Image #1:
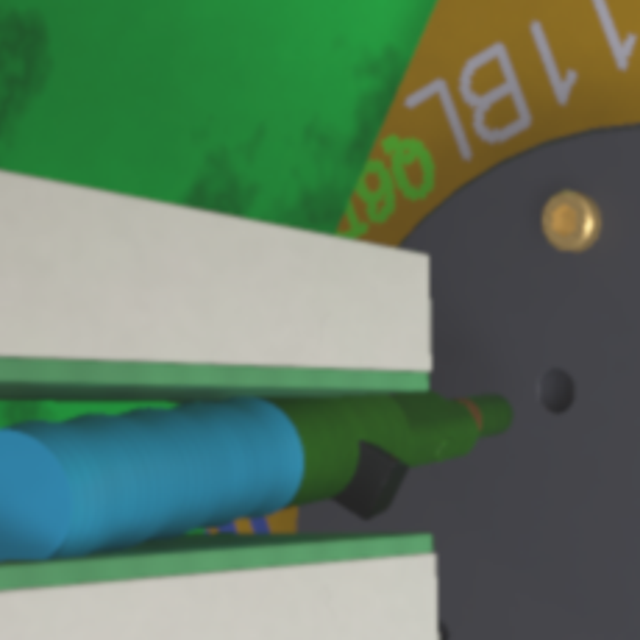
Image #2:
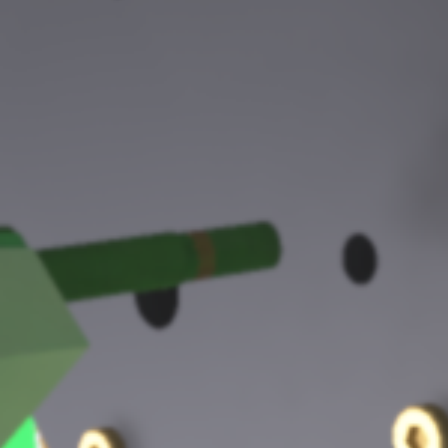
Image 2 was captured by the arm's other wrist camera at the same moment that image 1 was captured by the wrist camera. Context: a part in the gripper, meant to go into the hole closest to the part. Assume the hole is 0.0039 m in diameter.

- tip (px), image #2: [270, 244]

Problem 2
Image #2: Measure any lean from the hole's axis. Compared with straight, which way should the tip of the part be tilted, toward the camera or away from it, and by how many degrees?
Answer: Away from the camera, 10.2°

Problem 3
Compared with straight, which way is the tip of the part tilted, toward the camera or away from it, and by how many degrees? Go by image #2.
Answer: Toward the camera, 10.2°

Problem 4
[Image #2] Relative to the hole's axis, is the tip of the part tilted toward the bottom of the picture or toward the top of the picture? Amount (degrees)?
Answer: up, 3.5 degrees

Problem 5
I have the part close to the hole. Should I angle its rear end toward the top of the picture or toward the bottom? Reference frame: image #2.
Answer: Top

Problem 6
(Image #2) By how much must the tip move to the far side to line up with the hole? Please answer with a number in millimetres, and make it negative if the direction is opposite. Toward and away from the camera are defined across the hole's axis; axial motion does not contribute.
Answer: -0.7
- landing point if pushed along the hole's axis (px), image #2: [351, 238]
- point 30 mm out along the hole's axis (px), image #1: [280, 402]
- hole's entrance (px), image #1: [555, 390]
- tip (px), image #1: [494, 413]
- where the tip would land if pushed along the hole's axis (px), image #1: [553, 410]
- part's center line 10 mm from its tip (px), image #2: [137, 264]

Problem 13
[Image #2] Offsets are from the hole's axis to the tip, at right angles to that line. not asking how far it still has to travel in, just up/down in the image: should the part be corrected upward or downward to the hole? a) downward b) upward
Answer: a

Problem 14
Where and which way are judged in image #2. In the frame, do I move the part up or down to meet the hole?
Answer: down
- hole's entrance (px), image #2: [359, 259]
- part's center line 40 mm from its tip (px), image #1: [139, 476]

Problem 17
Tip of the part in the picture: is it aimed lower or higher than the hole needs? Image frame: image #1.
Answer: higher

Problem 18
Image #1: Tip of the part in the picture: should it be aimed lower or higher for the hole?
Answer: lower
